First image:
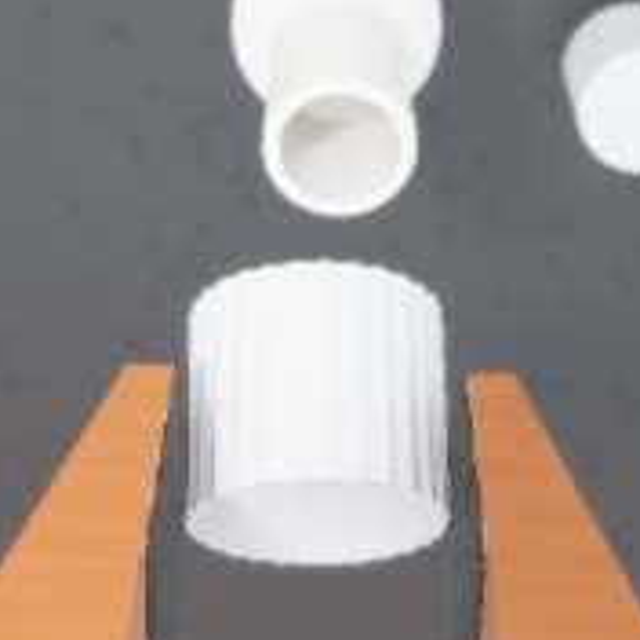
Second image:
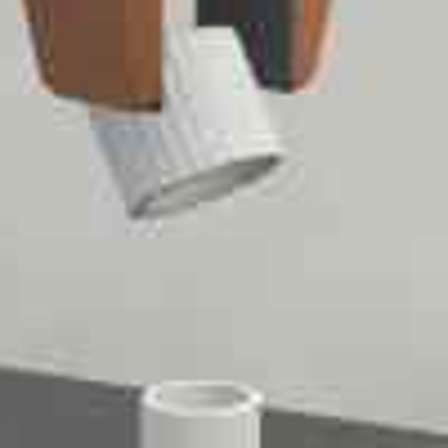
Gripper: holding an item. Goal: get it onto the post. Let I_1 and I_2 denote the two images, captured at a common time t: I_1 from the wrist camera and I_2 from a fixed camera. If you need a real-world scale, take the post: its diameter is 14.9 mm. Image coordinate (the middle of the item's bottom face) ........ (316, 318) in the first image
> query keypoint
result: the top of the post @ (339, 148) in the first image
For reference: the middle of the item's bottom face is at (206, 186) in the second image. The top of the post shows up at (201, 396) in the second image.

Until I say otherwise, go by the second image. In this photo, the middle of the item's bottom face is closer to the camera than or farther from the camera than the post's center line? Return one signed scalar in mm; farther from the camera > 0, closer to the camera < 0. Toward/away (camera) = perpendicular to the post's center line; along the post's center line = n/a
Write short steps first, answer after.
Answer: The second image: leading end at (206, 186), post at (201, 396)
The first image: leading end at (316, 318), post at (339, 148)
Let g be the gap along the axis, d the offset away from the second image's camera, and s the offset to the right in the second image
s ≈ 0.3 mm
In the second image it looks 26.3 mm out along the axis: 0.96 g + 0.29 d = 26.3
In the first image it looks -2.3 mm across the axis (right is positive): -0.7 d - 0.72 s = -2.3
Solving: g = 26.5 mm, d = 3.0 mm
So: 3.0

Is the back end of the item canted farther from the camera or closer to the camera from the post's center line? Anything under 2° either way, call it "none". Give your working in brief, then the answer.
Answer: If it were straight, the item would be seen about 76° from end-on
It's seen about 100° from end-on
Its back end leans 100 - 76 = 24° farther from the camera, so its leading end points closer to the camera
So: farther
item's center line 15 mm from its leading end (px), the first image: (317, 496)
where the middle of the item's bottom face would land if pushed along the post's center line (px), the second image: (203, 389)
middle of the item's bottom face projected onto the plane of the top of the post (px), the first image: (316, 167)

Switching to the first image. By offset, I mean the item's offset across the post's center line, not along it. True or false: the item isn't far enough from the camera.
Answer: False
